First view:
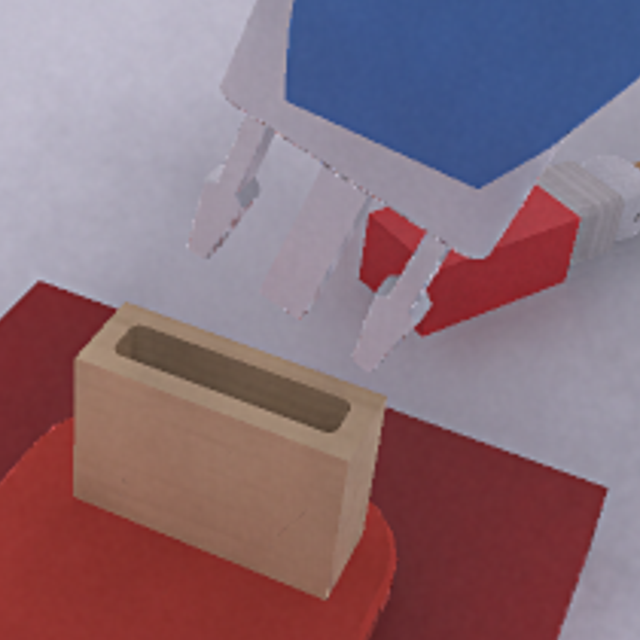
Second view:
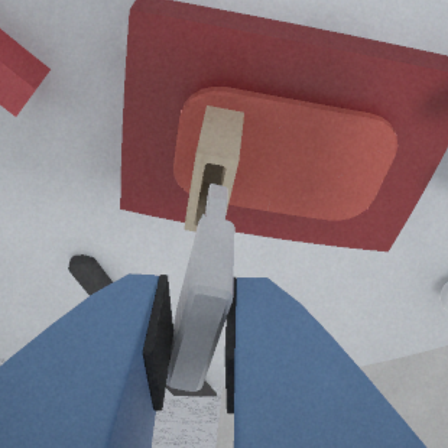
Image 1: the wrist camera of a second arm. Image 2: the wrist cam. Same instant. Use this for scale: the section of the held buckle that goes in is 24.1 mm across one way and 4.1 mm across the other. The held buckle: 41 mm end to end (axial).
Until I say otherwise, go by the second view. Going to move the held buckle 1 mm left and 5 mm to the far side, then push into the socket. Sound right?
Not yet. Swing the held buckle's rear end 17 degrees to the far side, pivoting on its leading end. Roll it 3 degrees counterclockwise, as seen from its rear end. Then make that move, and slide it straight in.
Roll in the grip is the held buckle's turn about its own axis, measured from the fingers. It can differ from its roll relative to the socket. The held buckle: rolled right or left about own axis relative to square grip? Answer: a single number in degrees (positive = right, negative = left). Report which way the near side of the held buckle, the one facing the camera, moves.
+14
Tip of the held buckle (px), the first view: [287, 298]
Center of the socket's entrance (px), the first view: [231, 376]
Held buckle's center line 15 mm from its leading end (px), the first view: [343, 191]
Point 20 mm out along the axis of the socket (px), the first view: [246, 220]
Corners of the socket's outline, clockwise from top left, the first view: [135, 322], [354, 402], [334, 435], [109, 351]
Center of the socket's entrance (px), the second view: [209, 198]
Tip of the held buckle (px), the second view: [208, 222]
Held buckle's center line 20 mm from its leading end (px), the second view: [203, 274]
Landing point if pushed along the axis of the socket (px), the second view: [215, 185]
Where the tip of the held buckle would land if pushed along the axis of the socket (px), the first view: [274, 399]
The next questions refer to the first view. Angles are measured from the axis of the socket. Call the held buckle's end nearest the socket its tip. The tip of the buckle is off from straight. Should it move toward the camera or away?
toward
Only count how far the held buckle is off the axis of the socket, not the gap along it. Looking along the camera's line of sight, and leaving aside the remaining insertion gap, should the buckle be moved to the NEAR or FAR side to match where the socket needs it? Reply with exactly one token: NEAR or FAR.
FAR
